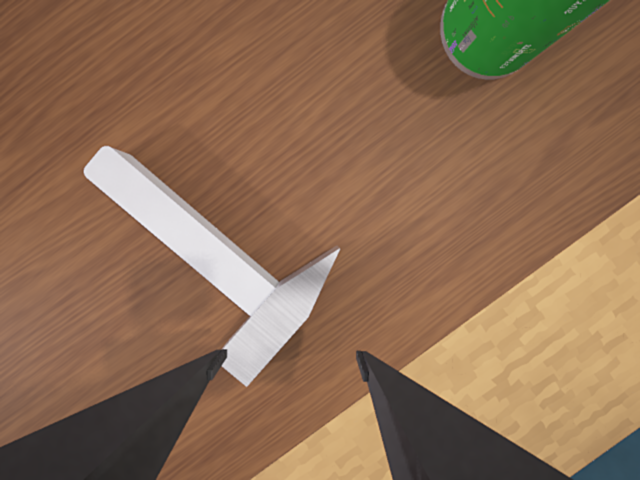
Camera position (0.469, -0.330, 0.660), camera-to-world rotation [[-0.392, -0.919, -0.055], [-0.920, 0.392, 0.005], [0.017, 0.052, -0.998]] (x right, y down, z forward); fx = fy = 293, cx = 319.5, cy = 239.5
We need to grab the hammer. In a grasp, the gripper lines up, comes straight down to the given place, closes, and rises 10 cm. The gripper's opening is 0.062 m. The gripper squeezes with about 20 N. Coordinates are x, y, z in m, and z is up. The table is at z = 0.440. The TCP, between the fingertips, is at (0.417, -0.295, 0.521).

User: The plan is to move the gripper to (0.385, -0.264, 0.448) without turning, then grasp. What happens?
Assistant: It slips out as the fingers close.

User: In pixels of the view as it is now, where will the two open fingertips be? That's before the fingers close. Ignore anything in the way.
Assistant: (235, 364) and (319, 365)

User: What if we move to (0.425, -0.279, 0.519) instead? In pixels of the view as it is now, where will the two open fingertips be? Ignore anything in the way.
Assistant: (192, 348) and (319, 350)

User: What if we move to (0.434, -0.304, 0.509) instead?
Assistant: (236, 306) and (354, 308)

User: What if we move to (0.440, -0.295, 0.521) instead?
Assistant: (207, 308) and (337, 310)

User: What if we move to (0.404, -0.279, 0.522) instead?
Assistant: (207, 390) and (335, 391)
